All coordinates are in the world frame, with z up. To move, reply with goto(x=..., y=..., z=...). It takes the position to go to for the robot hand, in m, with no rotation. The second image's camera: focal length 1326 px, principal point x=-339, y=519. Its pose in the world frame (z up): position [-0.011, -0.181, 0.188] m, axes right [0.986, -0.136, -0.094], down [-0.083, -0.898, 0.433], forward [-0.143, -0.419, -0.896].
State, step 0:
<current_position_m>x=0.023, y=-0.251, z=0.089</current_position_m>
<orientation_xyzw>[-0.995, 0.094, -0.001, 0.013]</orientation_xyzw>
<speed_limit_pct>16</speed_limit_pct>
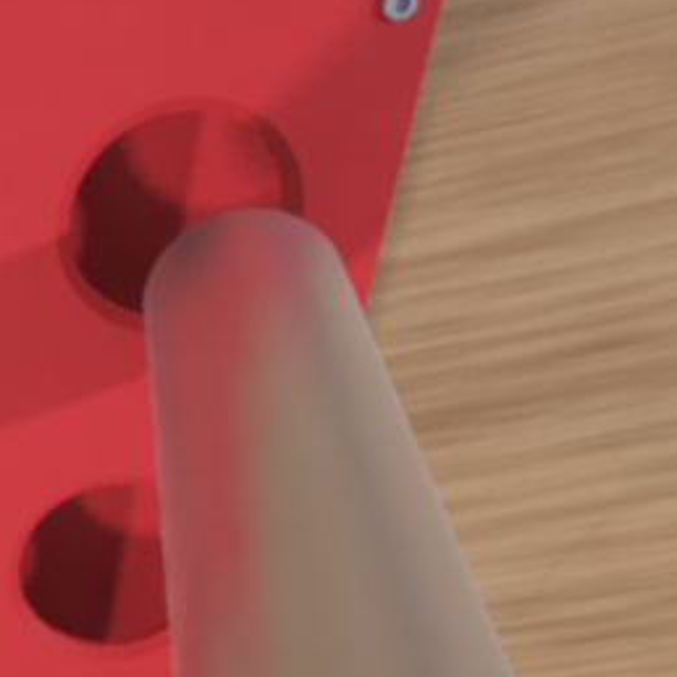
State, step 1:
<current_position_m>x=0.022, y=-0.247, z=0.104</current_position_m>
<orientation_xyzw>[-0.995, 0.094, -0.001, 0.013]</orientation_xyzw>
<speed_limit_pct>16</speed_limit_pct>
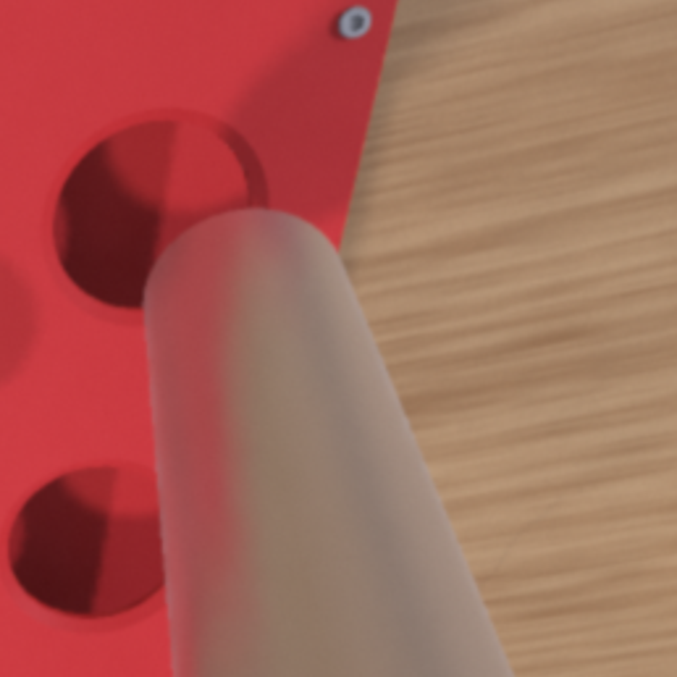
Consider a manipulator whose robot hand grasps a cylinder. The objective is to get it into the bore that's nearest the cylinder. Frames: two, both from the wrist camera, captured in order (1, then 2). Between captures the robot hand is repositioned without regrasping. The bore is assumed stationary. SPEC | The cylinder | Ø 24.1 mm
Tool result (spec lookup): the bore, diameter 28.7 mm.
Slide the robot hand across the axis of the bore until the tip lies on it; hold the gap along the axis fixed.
goto(x=0.017, y=-0.243, z=0.104)
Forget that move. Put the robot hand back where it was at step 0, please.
goto(x=0.023, y=-0.251, z=0.089)
